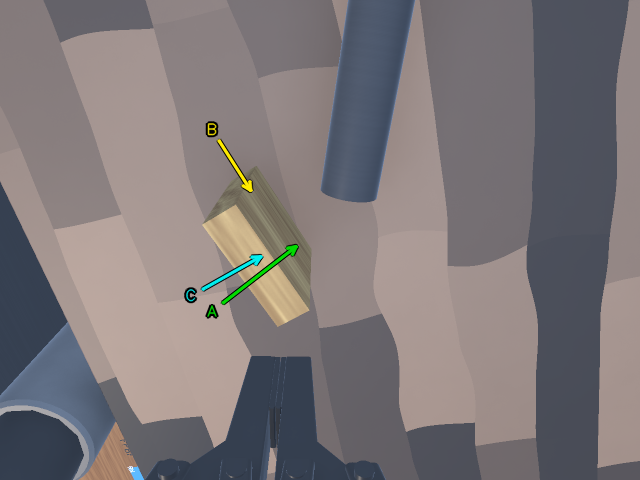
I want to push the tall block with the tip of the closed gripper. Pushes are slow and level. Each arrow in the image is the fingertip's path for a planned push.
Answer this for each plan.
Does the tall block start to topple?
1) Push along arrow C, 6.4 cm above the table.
Yes.
